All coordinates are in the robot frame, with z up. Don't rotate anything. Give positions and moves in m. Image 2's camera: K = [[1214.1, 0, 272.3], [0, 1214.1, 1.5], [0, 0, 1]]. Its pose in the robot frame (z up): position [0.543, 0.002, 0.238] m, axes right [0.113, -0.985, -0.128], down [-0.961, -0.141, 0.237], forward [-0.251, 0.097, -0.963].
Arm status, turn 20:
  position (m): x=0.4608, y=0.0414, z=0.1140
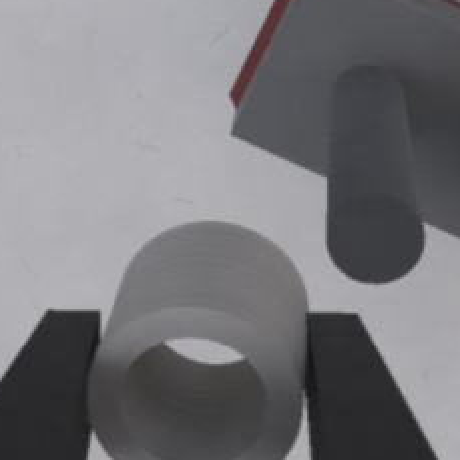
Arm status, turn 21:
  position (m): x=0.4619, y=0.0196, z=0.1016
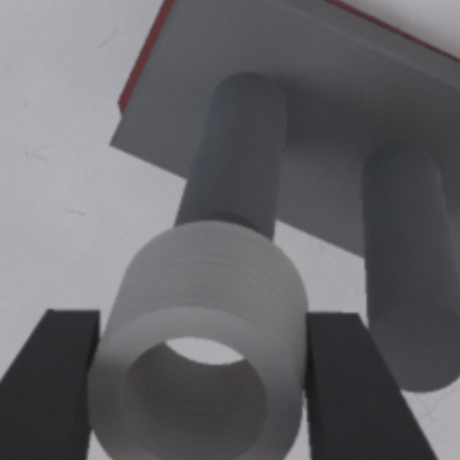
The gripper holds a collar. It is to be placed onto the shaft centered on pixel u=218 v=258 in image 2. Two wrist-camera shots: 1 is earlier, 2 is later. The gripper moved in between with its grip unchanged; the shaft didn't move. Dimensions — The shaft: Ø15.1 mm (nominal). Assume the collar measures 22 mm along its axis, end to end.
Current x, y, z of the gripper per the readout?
x=0.4619, y=0.0196, z=0.1016
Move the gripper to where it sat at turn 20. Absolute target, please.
x=0.4608, y=0.0414, z=0.1140
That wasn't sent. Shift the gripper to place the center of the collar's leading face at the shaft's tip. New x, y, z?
x=0.4615, y=0.0214, z=0.0871
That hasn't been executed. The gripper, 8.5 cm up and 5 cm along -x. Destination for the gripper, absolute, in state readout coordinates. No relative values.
x=0.4119, y=0.0196, z=0.1866
